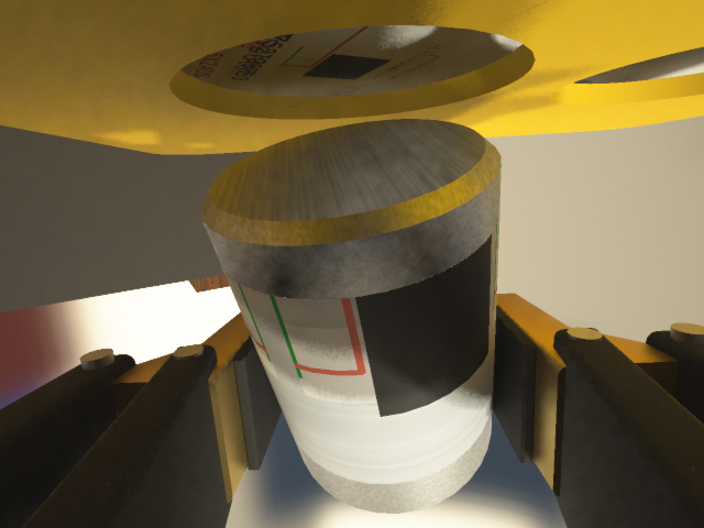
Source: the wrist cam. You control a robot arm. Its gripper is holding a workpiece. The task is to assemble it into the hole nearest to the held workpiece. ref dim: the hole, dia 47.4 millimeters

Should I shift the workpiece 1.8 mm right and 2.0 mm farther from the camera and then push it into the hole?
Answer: Not yet. That move goes the wrong way. Swing the workpiece's back end 6 degrees left and 20 degrees closer to the camera, pivoting on its leading end. Move the workpiece 1.8 mm right and 2.0 mm closer to the camera. Then guide it straight in.
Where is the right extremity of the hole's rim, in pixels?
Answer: (517,79)
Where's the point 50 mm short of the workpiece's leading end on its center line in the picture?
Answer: (384,377)
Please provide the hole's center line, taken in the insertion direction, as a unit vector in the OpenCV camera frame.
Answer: [-0.07, -0.98, -0.20]
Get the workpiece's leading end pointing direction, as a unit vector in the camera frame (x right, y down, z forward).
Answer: [-0.17, -0.83, -0.53]
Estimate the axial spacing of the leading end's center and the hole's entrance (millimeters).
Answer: 8.9 mm
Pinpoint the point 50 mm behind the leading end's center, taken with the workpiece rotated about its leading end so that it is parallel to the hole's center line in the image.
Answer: (364,446)
